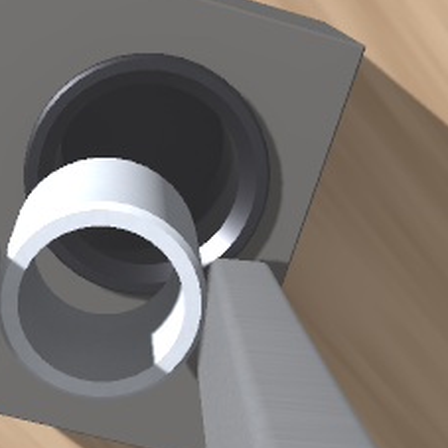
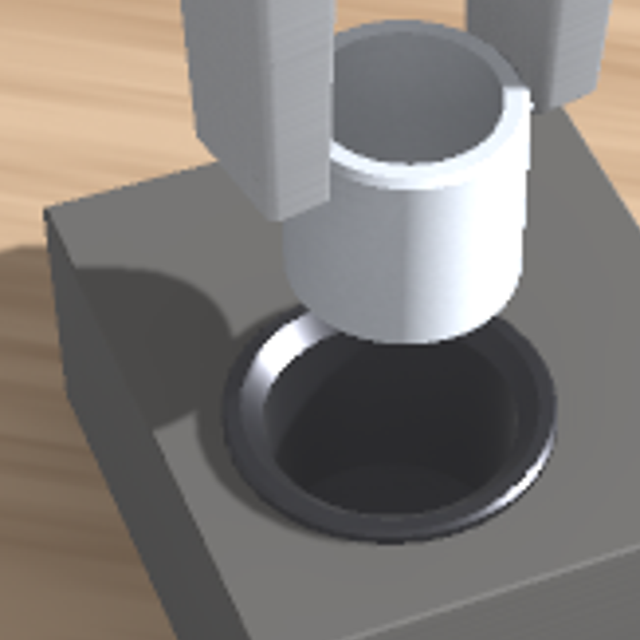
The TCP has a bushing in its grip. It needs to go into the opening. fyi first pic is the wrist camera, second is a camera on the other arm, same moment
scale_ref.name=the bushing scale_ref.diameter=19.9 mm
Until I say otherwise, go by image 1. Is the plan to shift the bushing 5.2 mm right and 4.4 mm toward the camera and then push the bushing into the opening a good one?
Yes. It's already straight, so go ahead.

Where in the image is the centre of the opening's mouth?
[147, 180]

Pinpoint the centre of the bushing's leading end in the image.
[105, 247]

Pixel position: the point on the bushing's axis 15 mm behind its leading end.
[101, 295]

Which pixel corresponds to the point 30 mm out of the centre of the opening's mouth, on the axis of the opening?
[159, 263]

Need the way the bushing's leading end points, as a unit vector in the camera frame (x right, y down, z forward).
[-0.01, -0.36, 0.93]

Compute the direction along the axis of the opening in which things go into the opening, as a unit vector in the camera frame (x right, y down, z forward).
[-0.03, -0.36, 0.93]

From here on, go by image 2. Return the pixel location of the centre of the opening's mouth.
[390, 403]

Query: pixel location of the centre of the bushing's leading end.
[402, 258]

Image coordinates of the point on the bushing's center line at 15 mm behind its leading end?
[406, 122]

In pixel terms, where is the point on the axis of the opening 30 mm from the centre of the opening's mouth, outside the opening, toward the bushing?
[390, 142]

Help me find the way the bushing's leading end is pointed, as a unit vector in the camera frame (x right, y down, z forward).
[-0.06, 0.62, 0.78]

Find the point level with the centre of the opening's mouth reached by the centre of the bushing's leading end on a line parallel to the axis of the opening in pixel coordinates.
[402, 345]

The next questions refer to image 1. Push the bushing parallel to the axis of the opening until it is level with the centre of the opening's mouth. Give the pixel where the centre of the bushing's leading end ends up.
[105, 219]
